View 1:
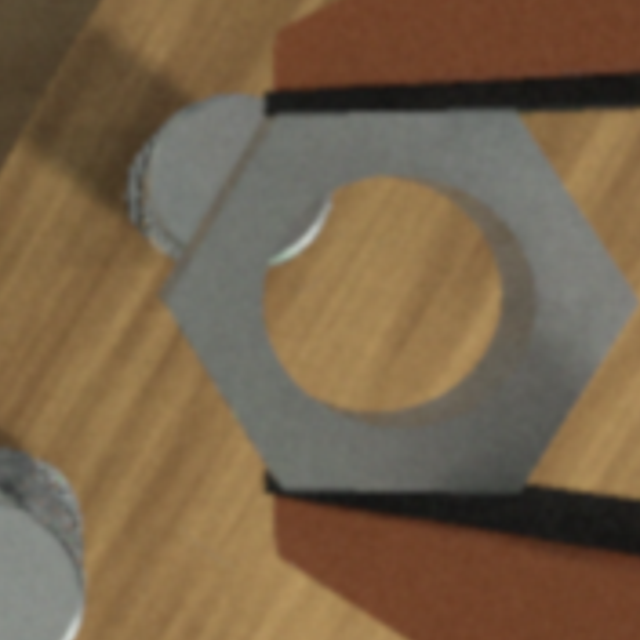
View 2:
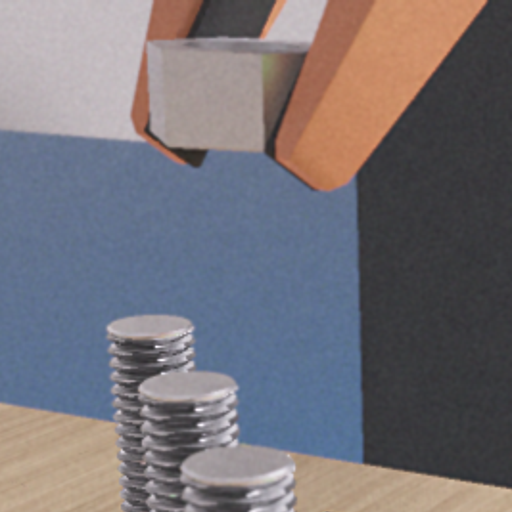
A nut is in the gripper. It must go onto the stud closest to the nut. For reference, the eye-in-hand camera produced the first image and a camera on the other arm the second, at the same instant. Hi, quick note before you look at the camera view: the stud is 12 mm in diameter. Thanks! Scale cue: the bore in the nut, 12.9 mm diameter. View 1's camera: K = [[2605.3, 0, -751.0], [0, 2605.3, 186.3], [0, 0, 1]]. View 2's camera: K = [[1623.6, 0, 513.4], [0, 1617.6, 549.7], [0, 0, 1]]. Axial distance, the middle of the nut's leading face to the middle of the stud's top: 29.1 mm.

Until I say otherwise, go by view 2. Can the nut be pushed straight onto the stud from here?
Not yet. Move the nut 8.0 mm left and 2.1 mm farther from the camera. Then push it straight on.
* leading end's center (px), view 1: (372,293)
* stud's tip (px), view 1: (239,181)
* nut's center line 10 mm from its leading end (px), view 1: (397,301)
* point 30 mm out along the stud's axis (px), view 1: (276,171)
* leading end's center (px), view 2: (243,138)
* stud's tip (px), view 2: (187,383)
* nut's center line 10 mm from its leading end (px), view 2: (241,47)
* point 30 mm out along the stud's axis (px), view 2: (171,128)
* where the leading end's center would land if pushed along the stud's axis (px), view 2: (255,385)
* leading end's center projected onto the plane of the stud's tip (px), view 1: (320,284)
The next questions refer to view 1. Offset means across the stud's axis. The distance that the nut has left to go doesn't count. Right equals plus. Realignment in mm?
-4.9 mm
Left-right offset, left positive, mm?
-4.9 mm
